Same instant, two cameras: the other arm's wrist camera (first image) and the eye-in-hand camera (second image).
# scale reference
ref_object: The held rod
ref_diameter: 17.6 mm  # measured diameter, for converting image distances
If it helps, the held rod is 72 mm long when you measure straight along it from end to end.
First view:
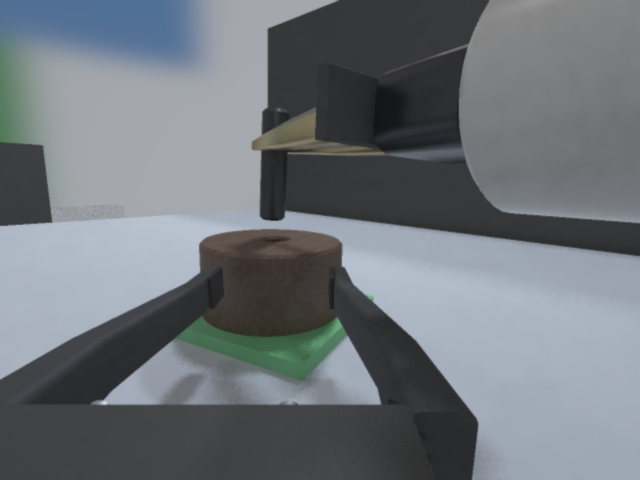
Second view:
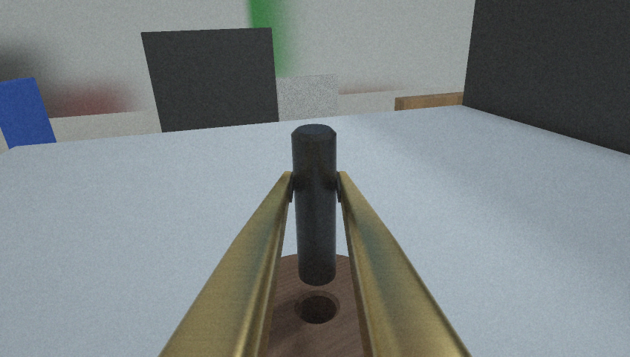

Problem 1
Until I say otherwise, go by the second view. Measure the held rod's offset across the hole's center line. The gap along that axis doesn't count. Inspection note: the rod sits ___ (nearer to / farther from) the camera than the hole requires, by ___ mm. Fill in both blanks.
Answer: Farther from, 5.9 mm

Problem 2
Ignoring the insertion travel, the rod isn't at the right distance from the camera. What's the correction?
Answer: Bring it closer to the camera.

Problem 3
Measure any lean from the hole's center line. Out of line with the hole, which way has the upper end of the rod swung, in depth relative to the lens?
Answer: Toward the lens

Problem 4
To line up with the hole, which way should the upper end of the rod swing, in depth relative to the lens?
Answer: Away from the lens
